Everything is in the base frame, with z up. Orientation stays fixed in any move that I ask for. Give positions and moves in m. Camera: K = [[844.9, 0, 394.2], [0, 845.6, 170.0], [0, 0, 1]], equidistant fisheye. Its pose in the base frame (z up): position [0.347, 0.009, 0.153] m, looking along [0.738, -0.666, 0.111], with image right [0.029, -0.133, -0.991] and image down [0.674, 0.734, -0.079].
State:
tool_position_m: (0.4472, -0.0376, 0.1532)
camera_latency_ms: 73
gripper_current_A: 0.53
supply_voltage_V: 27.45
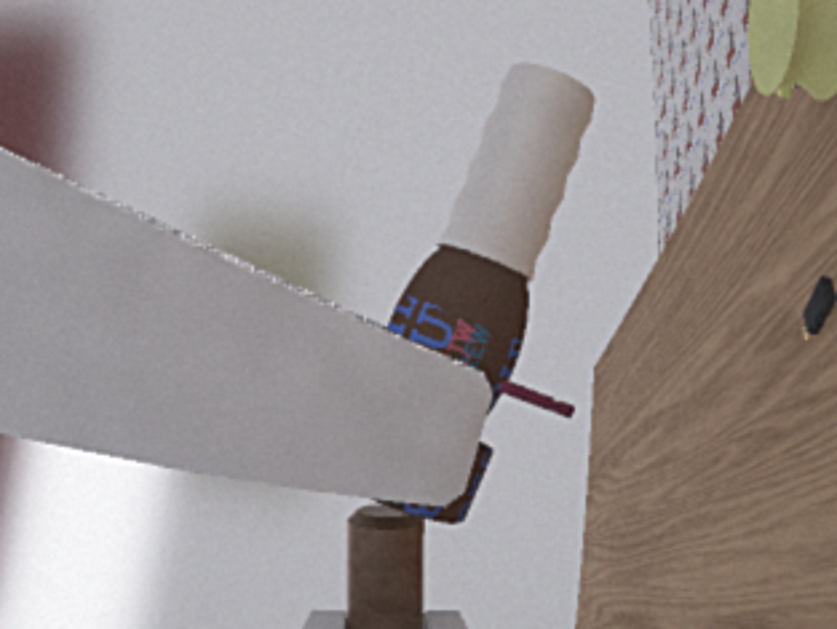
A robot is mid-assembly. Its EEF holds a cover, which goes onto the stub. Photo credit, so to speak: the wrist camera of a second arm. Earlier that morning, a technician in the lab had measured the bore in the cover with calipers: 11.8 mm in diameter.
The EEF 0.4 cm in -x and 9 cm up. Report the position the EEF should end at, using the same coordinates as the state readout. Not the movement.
(0.4432, -0.0376, 0.2432)
